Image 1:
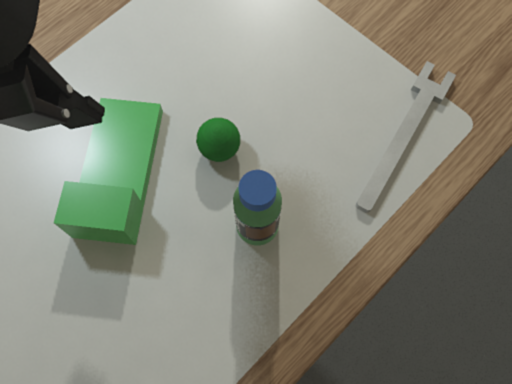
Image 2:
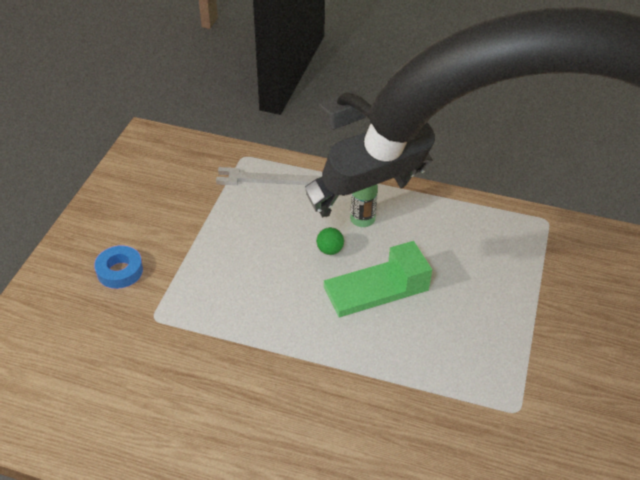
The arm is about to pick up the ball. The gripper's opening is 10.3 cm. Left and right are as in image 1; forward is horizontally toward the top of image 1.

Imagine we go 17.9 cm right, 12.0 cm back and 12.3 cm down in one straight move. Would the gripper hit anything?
No.
